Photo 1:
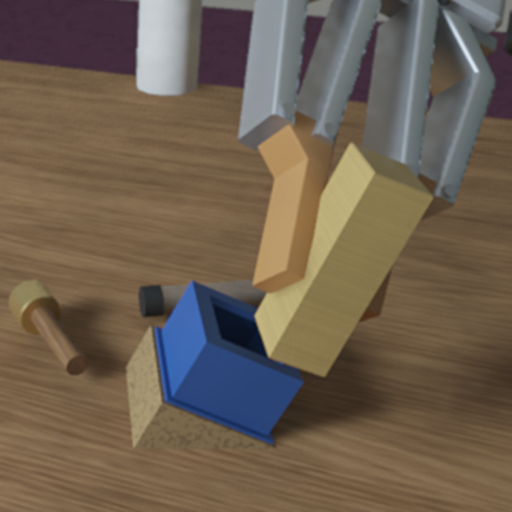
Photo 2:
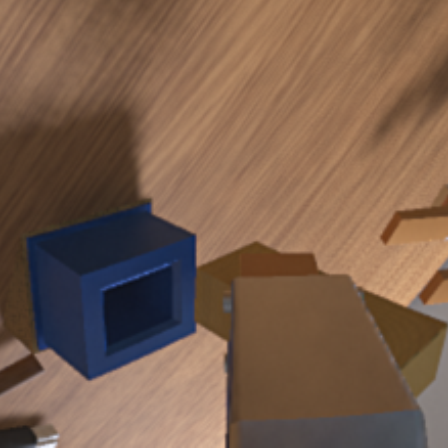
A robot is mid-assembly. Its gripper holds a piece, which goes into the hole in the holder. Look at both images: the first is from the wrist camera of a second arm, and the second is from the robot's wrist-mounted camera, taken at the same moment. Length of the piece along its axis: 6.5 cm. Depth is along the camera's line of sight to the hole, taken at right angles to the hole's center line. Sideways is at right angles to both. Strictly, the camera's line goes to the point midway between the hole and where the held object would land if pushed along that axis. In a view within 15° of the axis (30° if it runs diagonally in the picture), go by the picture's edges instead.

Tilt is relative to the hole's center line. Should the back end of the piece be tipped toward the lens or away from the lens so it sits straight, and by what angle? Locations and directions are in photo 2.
Toward the lens, 2.2°
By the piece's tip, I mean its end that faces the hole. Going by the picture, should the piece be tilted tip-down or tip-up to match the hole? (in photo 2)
tip-down
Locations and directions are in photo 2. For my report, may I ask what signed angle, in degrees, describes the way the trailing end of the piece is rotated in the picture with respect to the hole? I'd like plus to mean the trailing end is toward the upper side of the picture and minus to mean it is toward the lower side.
-2.5°
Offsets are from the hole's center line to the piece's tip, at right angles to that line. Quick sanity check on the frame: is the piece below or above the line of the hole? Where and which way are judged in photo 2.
Above
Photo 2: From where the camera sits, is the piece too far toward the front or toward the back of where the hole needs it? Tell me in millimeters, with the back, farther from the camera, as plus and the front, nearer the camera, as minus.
+13 mm
